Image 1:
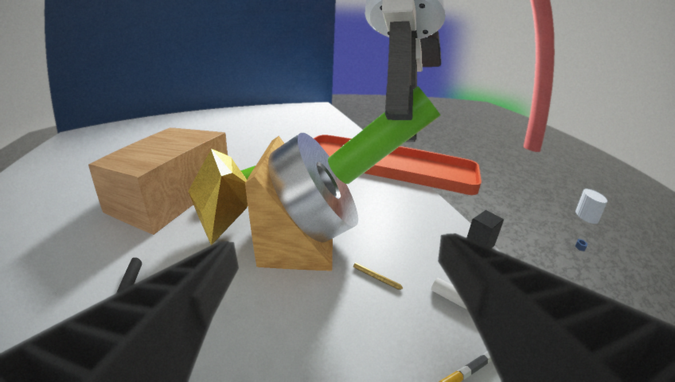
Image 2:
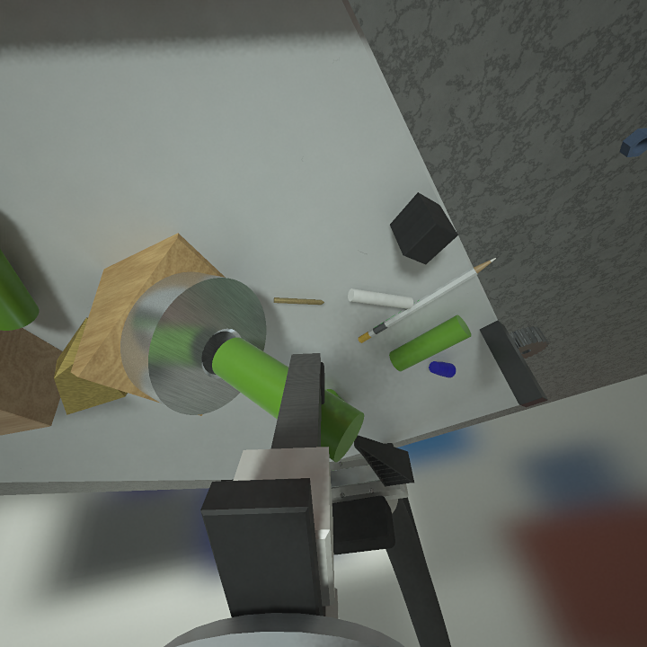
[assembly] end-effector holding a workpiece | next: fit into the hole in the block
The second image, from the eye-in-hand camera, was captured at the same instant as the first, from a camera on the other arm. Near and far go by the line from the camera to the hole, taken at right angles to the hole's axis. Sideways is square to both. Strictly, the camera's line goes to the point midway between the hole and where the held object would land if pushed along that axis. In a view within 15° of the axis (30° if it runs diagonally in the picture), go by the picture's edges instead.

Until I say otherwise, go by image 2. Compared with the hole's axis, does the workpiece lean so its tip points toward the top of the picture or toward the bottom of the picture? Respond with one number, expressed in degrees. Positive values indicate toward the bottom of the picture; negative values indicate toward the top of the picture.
-10.0

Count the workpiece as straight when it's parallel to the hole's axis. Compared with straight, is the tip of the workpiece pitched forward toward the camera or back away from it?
The tip is pitched forward toward the camera.

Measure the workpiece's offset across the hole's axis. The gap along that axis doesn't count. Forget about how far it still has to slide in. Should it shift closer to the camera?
No
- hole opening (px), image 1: (328, 179)
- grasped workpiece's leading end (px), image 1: (339, 170)
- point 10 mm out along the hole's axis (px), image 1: (339, 173)
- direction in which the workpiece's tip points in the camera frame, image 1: [-0.73, 0.55, 0.40]
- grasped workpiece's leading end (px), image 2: (230, 356)
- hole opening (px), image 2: (223, 353)
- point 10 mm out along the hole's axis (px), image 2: (234, 357)
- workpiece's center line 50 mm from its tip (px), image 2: (293, 399)
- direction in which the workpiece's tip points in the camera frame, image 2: [-0.80, -0.39, 0.45]
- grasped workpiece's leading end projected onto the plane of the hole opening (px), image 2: (218, 352)
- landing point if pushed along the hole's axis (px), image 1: (328, 177)

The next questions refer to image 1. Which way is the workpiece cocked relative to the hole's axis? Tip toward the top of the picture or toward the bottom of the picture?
down

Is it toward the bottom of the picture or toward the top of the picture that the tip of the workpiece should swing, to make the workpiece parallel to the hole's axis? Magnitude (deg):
up, 6.6°
